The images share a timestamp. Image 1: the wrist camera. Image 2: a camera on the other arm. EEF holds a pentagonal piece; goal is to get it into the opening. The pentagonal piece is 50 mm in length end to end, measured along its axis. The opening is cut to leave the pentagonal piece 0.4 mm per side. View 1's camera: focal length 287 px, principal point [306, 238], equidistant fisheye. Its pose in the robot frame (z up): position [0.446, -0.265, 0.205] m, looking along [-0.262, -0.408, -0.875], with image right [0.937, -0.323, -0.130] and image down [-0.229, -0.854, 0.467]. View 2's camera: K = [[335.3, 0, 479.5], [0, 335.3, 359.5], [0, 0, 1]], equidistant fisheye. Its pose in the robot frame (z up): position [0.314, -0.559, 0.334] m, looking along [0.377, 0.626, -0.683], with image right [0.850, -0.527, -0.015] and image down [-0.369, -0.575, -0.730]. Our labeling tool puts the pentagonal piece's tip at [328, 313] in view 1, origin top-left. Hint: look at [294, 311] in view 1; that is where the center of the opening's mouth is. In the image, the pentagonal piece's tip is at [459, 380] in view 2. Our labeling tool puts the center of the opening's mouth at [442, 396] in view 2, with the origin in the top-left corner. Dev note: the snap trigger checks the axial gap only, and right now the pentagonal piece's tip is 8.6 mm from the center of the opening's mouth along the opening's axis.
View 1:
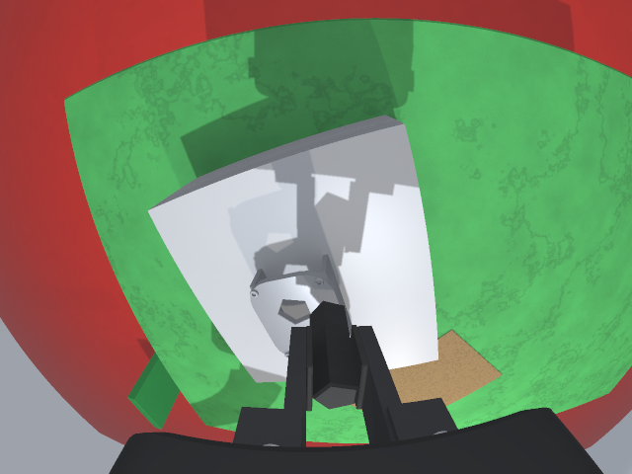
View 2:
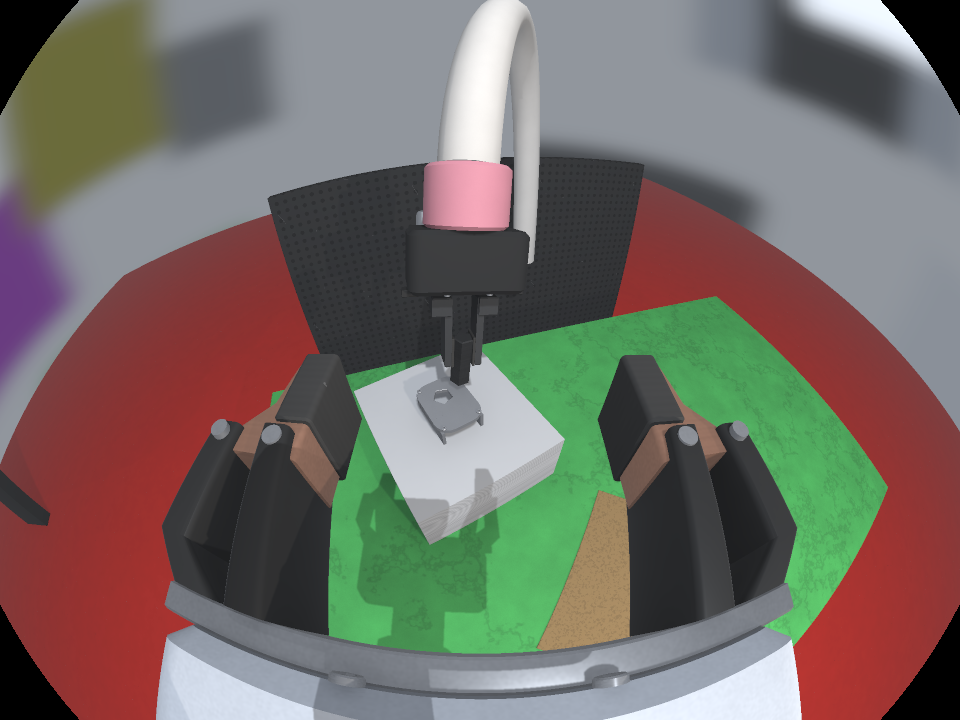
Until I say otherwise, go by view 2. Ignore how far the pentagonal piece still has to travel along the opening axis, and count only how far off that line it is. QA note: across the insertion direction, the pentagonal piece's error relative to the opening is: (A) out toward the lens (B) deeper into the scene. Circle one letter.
B
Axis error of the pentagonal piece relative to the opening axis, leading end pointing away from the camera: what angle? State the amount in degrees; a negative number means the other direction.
-4
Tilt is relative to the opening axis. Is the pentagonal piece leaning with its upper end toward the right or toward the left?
Its upper end is leaning toward the right.
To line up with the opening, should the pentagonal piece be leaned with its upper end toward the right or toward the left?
Its upper end should be leaned toward the left.
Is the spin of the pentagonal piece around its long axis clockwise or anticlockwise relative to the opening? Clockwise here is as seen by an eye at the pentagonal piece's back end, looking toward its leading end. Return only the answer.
clockwise
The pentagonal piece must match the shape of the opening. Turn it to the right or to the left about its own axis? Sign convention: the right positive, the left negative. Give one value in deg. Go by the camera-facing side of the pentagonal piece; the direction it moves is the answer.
18
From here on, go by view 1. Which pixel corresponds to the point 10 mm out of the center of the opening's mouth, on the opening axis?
[291, 324]
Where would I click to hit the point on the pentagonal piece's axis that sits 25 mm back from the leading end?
[332, 349]
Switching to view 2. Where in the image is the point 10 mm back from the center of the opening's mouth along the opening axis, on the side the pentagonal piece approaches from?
[441, 389]
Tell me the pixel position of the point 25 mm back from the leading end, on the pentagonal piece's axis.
[461, 360]
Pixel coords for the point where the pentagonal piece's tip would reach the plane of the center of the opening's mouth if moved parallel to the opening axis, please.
[460, 386]
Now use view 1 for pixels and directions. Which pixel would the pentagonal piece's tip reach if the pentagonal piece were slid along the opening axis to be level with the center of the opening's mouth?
[329, 302]
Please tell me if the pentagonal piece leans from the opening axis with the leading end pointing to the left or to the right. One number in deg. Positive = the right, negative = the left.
-7
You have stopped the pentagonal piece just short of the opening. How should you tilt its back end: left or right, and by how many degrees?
Left, 7°
